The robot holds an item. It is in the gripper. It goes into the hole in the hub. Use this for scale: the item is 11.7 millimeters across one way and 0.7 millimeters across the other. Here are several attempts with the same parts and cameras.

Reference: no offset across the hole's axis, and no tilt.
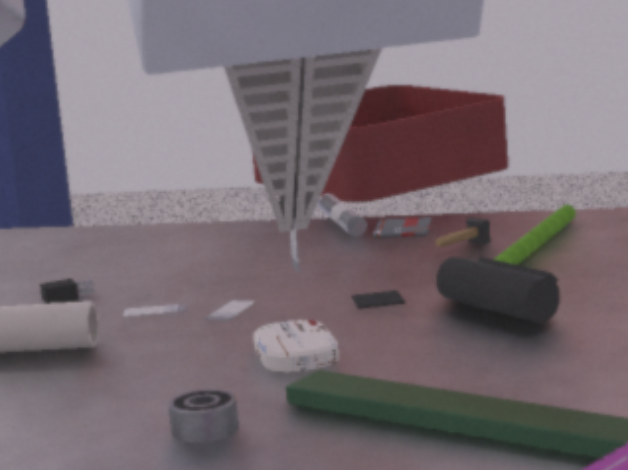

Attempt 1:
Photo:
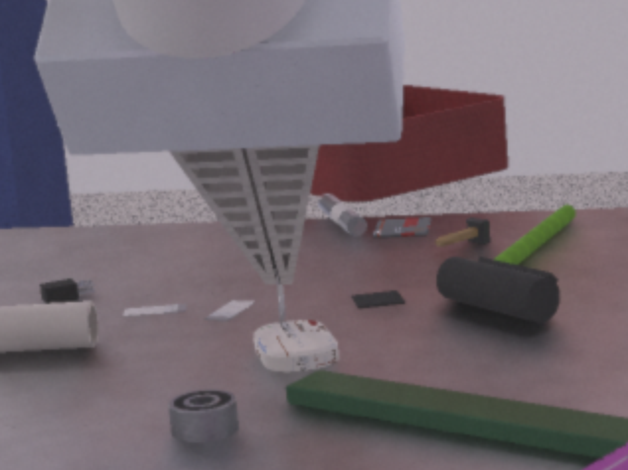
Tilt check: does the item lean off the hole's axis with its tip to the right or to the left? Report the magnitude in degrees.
left, 0.3°

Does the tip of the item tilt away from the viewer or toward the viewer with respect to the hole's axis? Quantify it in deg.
away, 4.7°

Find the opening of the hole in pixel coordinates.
(301, 327)

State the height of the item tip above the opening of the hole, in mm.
1 mm
